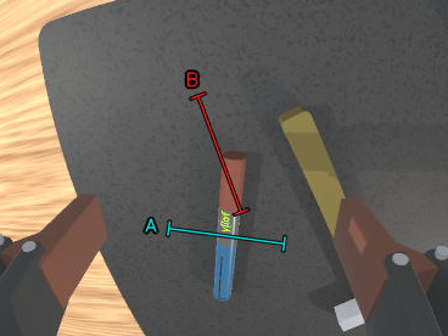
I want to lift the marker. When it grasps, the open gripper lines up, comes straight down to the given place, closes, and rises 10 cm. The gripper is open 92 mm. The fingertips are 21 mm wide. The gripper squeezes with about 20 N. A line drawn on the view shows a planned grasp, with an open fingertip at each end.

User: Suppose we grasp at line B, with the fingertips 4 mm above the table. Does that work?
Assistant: No.
